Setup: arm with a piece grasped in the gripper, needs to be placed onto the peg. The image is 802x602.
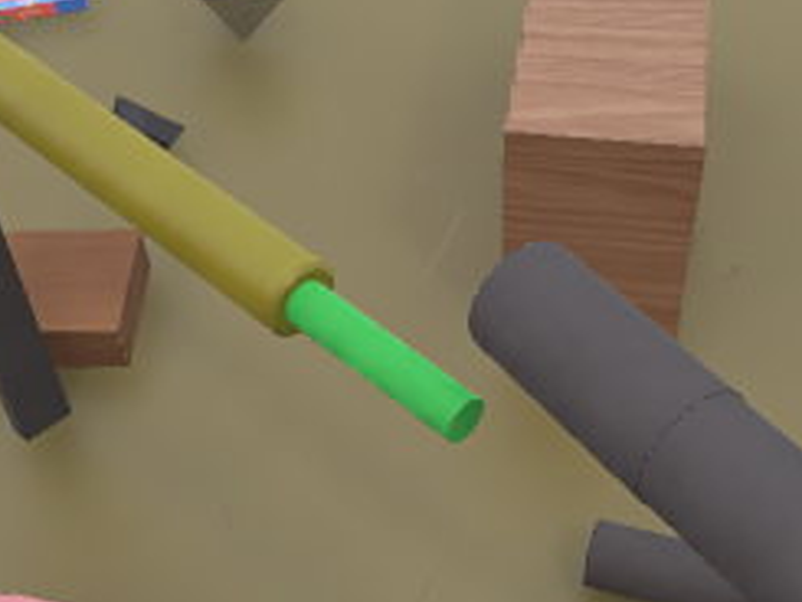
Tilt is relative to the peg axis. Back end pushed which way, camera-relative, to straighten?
Away from the camera.

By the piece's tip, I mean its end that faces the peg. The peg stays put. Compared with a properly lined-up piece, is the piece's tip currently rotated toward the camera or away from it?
The tip is rotated 7.6° away from the camera.

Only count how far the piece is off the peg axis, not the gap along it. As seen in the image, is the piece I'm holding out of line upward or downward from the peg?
upward

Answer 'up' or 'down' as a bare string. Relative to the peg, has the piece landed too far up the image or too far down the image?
up

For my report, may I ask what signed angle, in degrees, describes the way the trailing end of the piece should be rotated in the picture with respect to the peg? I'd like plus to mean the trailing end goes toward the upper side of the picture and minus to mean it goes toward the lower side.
+7.5°

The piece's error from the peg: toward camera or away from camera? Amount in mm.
Toward camera, 8.6 mm.
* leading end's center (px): (519, 294)
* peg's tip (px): (466, 420)
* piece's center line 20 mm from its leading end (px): (658, 419)
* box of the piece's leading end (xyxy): [466, 239, 569, 348]
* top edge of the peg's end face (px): (481, 398)
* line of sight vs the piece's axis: 54.7°
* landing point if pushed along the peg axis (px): (509, 288)
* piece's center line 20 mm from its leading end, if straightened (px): (685, 403)
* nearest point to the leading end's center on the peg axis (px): (474, 427)
